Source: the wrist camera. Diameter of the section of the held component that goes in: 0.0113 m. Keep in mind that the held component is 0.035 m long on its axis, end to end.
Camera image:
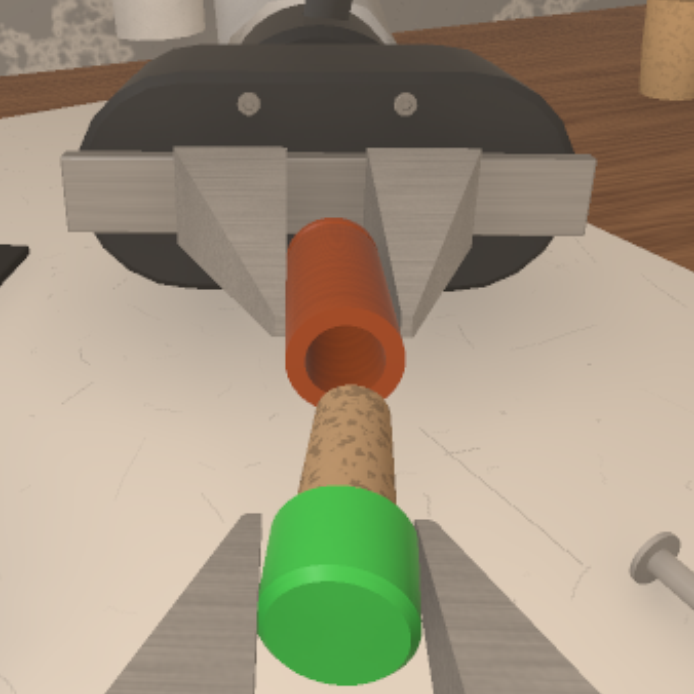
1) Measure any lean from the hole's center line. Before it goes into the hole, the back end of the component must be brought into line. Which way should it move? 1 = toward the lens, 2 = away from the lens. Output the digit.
1
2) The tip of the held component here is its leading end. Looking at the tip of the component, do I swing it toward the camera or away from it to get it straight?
Away
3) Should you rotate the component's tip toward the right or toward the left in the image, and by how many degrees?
Toward the left, 7°
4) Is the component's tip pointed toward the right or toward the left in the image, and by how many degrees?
Toward the right, 7°
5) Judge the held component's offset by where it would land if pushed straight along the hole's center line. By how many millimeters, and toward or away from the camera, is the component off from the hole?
2.2 mm away from the camera.
